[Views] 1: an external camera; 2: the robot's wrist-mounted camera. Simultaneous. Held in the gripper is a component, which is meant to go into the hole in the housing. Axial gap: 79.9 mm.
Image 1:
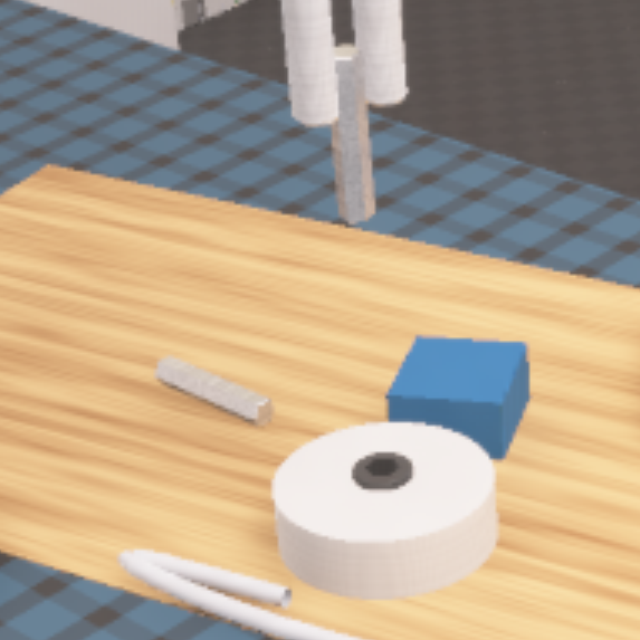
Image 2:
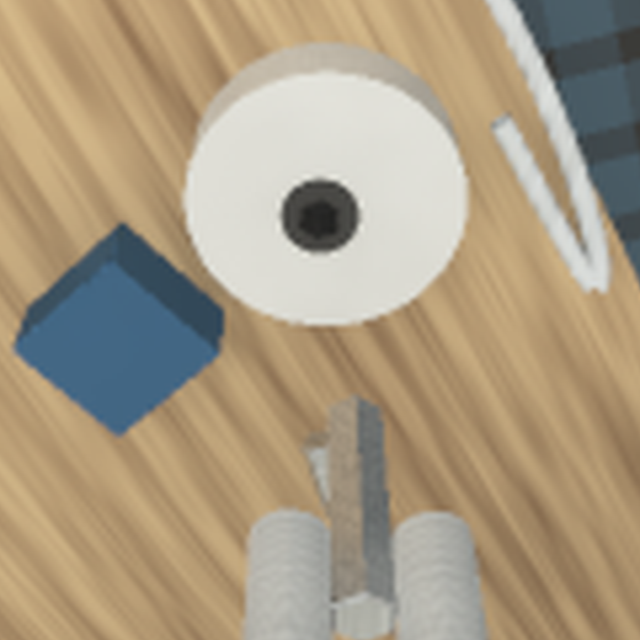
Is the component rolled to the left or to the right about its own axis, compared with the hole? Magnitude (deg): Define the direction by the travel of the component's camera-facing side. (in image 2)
Unclear from this view: probably between 32° left and 0°. I'd look again from closer, or from another side.

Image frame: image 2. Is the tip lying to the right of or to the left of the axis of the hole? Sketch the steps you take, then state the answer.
Tip at (354, 417), hole at (320, 219)
Gap along the axis ≈ 79.9 mm
Pushed straight in, it lands at (343, 189)
Its miss has a component of 23.6 px to the right
Scale that way ≈ 4.78 px/mm
Offset = 23.6 / 4.78 = 4.9 mm
Answer: Right

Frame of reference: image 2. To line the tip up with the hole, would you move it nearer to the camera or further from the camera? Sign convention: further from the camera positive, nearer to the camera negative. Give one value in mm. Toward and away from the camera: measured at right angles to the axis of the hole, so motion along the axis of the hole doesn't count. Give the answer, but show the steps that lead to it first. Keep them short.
Image 2: tip at (354, 417), hole at (320, 219)
Image 1: tip at (357, 215), hole at (382, 467)
Let g be the gap along the axis, d the offset away from image 2's camera, and s the offset to the right in image 2
s ≈ 4.9 mm
In image 2 it looks 30.6 mm out along the axis: 0.46 g + 0.89 d - 0.02 s = 30.6
In image 1 it looks 63.5 mm out along the axis: 0.85 g + 0.46 d - 0.26 s = 63.5
Solving: g = 79.9 mm, d = -6.8 mm
Answer: 6.8
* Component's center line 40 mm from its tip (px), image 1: (344, 68)
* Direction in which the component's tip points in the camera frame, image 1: [0.09, 0.85, 0.51]
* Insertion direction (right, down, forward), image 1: [0.09, 0.85, 0.51]
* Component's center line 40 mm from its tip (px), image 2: (362, 597)
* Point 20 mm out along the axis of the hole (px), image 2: (320, 266)
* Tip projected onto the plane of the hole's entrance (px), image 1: (380, 484)
